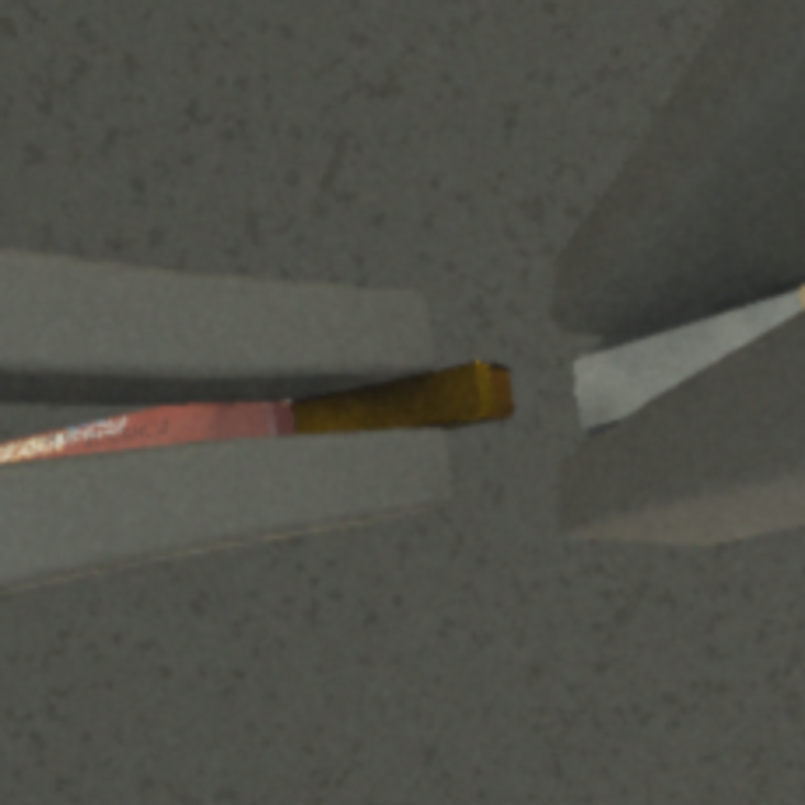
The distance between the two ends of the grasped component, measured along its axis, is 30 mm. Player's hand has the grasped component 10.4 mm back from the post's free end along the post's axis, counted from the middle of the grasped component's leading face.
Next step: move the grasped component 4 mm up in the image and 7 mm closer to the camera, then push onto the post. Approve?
No. Tilt the grasped component's rear end 4.1° down in the image and 6.9° farther from the camera, pivoting on its leading end. Roll it 35.9° counterclockwise, as seen from its rear end. Then make that move, and push it straight on.
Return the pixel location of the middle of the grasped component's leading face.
[611, 403]
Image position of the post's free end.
[501, 388]
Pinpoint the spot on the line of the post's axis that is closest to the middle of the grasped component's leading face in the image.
[577, 372]
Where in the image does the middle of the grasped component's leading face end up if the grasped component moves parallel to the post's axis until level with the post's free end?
[537, 417]
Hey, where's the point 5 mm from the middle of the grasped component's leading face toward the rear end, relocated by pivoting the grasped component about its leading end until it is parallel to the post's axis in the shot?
[648, 396]
